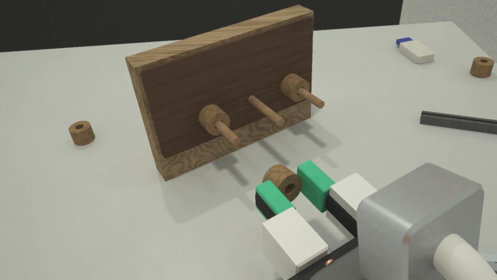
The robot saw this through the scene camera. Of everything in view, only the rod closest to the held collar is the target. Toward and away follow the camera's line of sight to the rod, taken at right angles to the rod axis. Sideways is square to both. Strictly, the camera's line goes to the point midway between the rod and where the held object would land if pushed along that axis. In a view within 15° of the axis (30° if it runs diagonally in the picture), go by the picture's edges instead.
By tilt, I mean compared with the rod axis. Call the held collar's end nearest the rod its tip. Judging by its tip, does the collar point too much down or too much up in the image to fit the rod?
down

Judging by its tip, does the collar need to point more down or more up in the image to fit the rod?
up

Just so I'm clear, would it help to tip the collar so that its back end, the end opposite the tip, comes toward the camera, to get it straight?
No

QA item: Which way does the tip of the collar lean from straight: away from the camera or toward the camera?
The tip leans 5° away from the camera.
